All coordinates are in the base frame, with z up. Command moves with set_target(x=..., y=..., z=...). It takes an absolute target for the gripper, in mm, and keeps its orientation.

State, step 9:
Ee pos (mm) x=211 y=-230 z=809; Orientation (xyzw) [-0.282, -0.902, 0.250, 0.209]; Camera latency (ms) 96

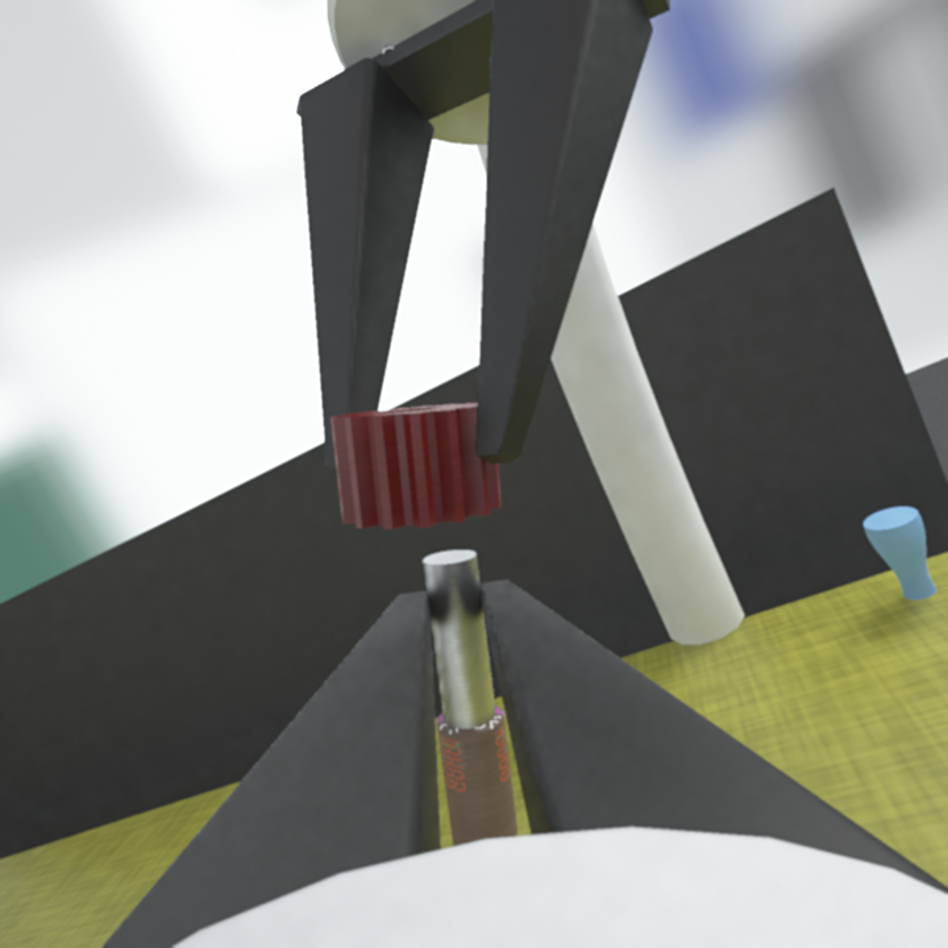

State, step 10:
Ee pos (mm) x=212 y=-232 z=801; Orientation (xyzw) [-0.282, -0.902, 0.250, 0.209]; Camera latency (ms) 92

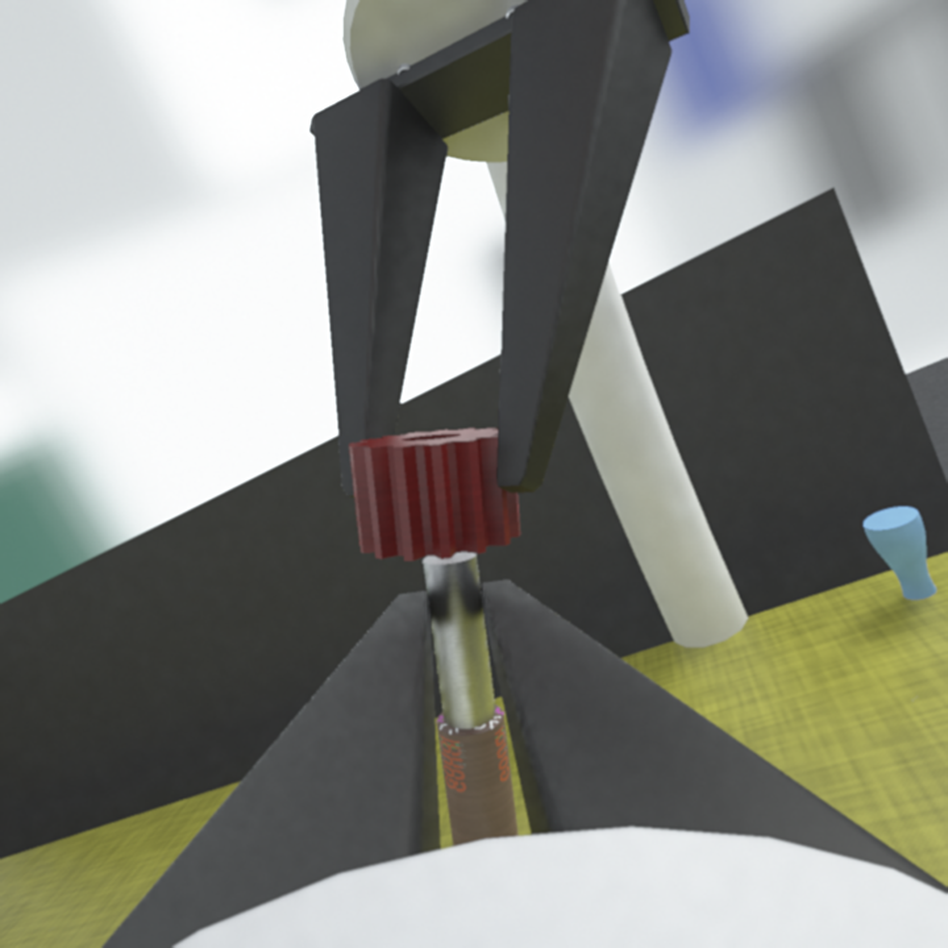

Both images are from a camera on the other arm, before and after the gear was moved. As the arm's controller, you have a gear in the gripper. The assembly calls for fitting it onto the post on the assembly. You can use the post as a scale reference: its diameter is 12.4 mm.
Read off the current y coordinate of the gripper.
-232 mm

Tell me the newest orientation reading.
[-0.282, -0.902, 0.250, 0.209]

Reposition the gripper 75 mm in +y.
set_target(x=212, y=-157, z=801)

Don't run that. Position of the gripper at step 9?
x=211 y=-230 z=809
